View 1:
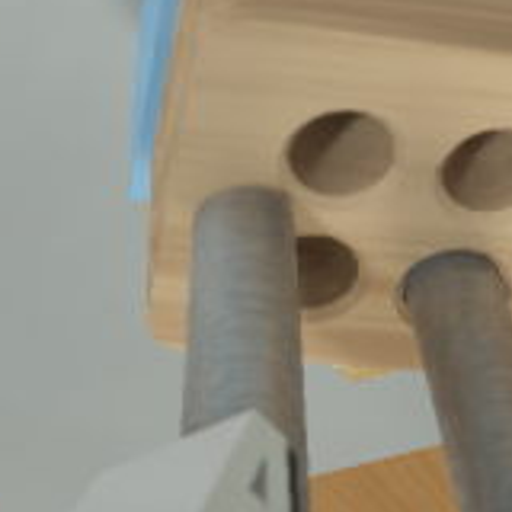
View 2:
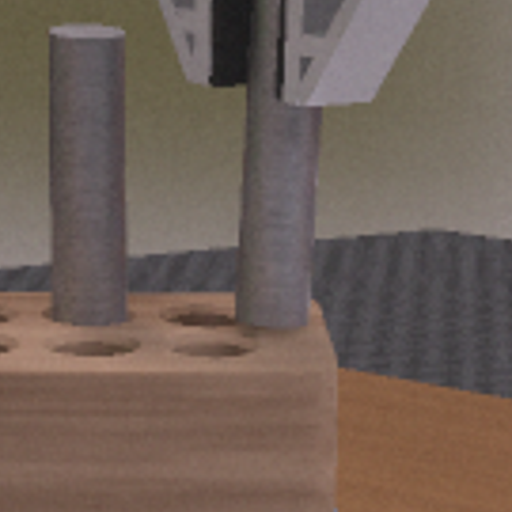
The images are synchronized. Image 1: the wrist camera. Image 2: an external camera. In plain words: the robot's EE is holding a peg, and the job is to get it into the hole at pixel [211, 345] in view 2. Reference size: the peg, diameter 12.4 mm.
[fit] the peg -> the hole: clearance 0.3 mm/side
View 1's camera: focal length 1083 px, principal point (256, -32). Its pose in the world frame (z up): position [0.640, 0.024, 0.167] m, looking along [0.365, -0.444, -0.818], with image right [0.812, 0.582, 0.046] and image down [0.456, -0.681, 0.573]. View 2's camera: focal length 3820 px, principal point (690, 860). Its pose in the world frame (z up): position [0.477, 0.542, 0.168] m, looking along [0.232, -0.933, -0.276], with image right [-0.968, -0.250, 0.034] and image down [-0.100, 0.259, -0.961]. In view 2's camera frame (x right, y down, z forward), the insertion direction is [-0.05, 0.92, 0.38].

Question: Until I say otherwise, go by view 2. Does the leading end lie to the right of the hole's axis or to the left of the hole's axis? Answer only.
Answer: Right
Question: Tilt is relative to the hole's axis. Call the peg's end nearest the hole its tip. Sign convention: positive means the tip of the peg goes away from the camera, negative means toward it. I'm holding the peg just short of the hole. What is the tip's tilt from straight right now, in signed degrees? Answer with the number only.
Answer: -3
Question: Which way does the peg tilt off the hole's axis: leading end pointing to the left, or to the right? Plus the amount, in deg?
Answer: 3° left
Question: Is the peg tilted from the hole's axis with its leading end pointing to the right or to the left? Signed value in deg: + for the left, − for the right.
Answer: 3
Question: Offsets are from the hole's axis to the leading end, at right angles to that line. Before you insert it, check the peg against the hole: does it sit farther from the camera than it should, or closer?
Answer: Farther
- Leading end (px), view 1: (243, 225)
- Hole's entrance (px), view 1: (343, 161)
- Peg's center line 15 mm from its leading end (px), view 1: (243, 323)
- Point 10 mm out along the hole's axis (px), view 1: (355, 218)
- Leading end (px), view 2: (271, 319)
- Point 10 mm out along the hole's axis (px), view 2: (211, 285)
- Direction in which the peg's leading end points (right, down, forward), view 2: [-0.09, 0.94, 0.33]
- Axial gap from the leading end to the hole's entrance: 1.8 mm
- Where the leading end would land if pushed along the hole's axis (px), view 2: (271, 330)
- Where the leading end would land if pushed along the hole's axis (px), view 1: (243, 214)
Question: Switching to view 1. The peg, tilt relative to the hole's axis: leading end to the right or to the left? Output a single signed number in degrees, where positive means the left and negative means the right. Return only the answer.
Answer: -4
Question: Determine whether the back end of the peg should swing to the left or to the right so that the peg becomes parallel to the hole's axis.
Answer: Right
